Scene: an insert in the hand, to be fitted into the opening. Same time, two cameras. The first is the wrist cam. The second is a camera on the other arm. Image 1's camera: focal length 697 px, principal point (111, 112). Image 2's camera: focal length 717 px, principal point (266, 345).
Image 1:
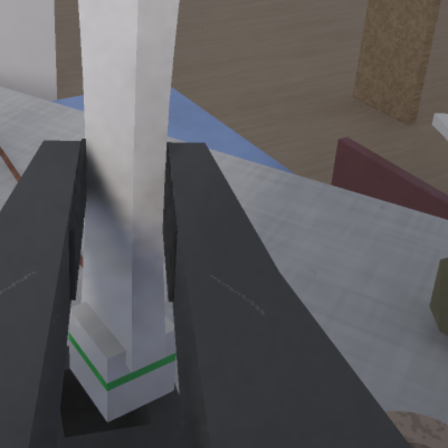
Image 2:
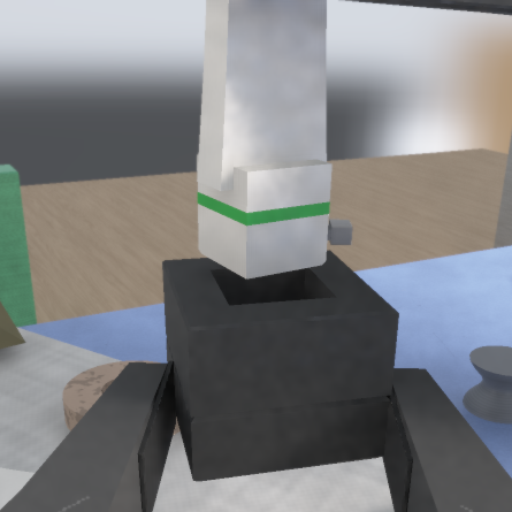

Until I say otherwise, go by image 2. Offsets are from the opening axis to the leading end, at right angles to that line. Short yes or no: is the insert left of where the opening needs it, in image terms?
Yes
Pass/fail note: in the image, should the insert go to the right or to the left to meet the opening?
To the right
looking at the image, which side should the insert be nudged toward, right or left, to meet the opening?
right
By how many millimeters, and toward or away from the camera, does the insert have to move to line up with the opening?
3.7 mm toward the camera.
